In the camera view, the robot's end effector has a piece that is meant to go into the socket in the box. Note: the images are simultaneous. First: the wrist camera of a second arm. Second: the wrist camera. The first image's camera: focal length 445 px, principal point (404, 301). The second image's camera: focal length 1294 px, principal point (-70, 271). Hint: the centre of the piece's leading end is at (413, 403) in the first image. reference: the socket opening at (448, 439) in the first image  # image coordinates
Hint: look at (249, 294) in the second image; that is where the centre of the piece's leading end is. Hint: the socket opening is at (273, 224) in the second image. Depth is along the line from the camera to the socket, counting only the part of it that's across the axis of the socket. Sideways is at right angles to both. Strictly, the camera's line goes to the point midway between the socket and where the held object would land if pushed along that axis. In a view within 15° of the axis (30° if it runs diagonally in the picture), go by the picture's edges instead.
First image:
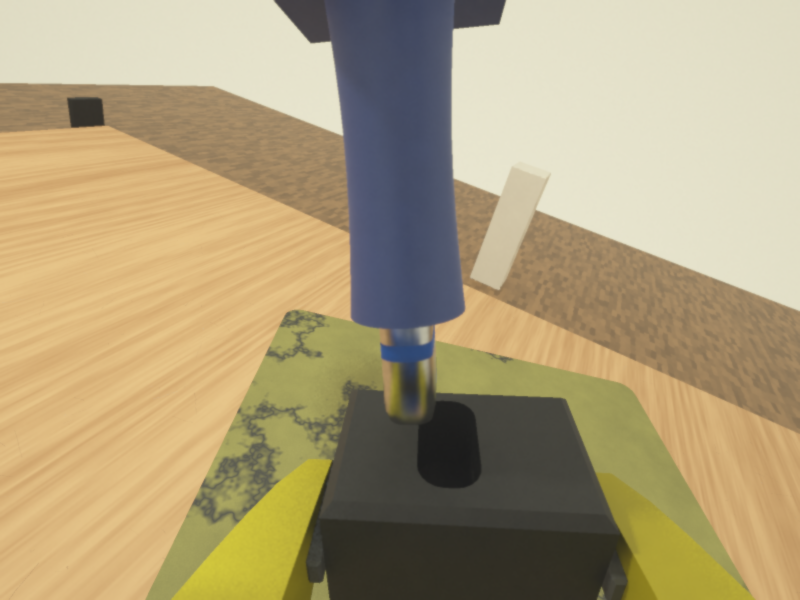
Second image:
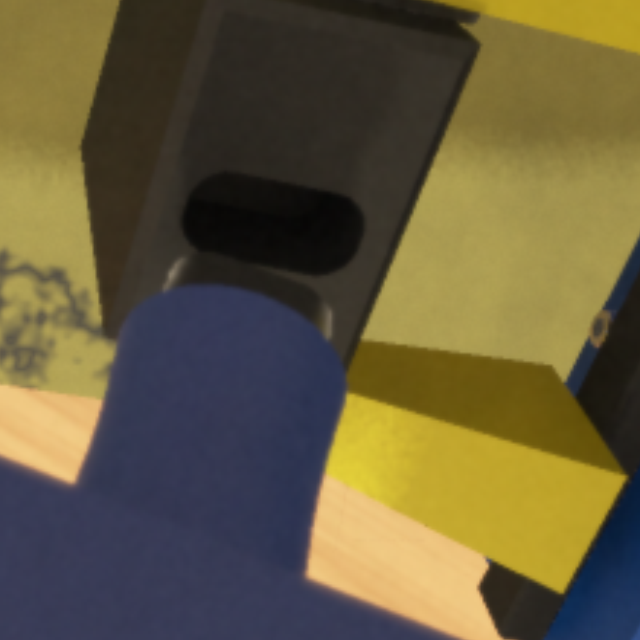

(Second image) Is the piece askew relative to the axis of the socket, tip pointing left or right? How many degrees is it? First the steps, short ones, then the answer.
Tip at (249, 294)
50 mm back along its center line: (162, 619)
If it were straight, that would be at (367, 633)
The difference has a component of 187.5 px left
At about 14.5 px/mm, that's 187.5 / 14.5 = 12.9 mm
Its rear end leans asin(12.9 / 50) = 15° that way, so its tip points right
Final answer: 15° right
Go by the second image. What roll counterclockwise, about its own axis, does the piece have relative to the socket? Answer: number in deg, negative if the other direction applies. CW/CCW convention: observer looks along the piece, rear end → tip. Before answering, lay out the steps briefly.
Across its tip, its midline runs from (182, 270) to (317, 319)
Matched to the socket, that would run from (182, 272) to (318, 317)
So it's rolled about 2° clockwise
Final answer: -2
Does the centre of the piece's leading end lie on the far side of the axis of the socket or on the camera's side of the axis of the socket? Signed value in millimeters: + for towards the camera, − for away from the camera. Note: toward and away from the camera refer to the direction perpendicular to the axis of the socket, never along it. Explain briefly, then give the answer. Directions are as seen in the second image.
The second image: tip at (249, 294), socket at (273, 224)
The first image: tip at (413, 403), socket at (448, 439)
Let g be the gap along the axis, d the offset away from the second image's camera, and s the offset to the right in the second image
s ≈ -4.7 mm
In the second image it looks 5.7 mm out along the axis: 0.45 g + 0.89 d + 0.03 s = 5.7
In the first image it looks 5.0 mm out along the axis: 0.71 g - 0.46 d - 0.53 s = 5.0
Solving: g = 5.9 mm, d = 3.6 mm
Final answer: -3.6
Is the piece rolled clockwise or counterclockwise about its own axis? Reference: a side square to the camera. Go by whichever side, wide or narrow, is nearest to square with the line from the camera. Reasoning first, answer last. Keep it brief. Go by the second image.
Across its tip, its midline runs from (182, 270) to (317, 319)
Square to the camera, that would run from (180, 276) to (320, 312)
So it's rolled about 7° clockwise
Final answer: Clockwise
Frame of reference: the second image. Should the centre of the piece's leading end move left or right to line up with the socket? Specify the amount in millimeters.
4.7 mm right
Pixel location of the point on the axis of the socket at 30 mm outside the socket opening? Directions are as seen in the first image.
(459, 269)
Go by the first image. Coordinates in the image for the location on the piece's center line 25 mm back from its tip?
(404, 247)
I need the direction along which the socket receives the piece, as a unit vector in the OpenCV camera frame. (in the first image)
[-0.01, 0.89, 0.46]
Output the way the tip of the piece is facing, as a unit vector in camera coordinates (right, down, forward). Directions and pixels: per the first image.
[0.06, 0.98, 0.21]
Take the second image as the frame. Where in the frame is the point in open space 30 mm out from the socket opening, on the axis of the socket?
(336, 372)
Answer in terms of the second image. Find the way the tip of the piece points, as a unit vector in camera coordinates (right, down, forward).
[0.33, -0.45, 0.83]
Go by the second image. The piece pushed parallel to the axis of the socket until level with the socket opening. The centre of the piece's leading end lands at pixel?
(241, 269)
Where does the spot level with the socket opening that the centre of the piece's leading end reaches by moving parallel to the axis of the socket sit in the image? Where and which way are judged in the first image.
(413, 430)
